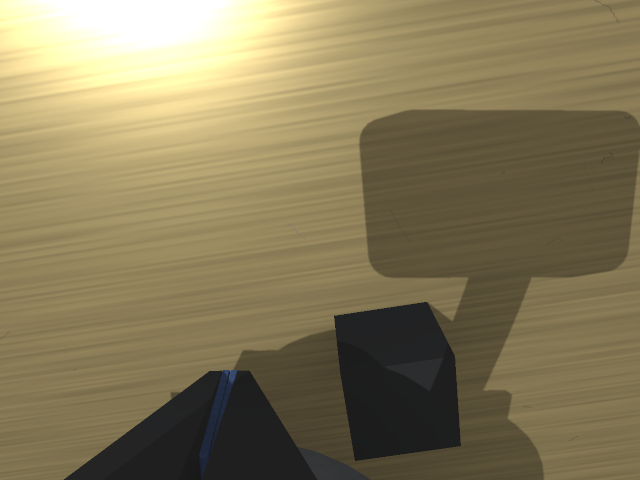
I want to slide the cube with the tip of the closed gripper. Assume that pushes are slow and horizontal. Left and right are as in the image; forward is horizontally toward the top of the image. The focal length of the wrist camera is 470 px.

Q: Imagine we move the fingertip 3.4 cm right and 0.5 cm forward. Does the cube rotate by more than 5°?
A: Yes
